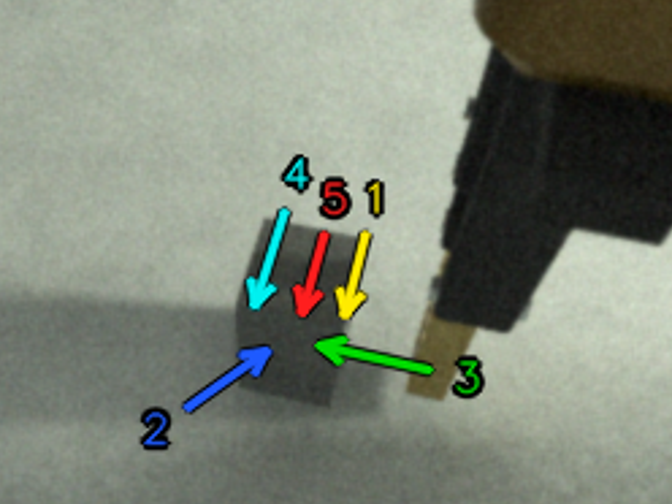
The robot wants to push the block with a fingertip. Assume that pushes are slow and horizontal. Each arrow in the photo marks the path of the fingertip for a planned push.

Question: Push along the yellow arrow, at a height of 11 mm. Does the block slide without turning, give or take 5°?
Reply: No
